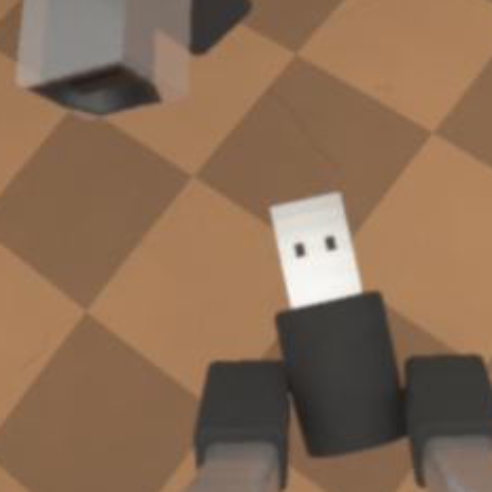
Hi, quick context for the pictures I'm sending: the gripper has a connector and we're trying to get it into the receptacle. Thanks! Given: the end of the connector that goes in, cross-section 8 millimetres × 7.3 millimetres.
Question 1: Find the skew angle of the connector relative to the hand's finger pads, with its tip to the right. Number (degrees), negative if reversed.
-11
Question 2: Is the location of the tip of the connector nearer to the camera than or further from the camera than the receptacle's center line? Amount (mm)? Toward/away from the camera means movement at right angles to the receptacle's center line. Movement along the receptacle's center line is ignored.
23.8 mm further
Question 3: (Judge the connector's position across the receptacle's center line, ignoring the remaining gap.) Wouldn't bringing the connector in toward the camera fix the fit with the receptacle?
Yes
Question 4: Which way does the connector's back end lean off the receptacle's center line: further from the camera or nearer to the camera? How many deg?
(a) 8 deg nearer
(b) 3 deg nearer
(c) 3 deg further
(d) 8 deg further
d
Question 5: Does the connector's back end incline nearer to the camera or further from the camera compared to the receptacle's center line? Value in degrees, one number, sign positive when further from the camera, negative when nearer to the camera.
8
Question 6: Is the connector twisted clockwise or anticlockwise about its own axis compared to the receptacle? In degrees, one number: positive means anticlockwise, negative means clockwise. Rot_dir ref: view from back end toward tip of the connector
-21
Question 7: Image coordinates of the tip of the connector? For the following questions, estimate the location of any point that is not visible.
[304, 201]
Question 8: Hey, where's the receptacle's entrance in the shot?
[102, 92]
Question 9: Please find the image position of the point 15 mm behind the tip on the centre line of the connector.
[332, 326]
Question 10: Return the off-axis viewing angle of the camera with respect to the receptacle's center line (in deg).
68
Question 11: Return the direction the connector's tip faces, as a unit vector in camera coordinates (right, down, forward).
[-0.22, -0.97, -0.05]
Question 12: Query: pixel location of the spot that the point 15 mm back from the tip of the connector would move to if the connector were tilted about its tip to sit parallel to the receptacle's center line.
[307, 328]
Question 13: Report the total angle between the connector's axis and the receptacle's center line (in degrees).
15
